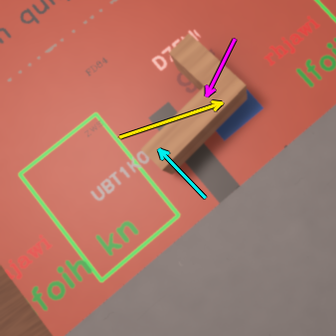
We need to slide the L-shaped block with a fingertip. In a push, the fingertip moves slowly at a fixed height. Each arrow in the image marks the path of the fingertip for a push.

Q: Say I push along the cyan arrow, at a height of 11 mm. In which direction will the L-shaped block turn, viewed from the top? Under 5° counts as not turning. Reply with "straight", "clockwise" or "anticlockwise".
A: clockwise
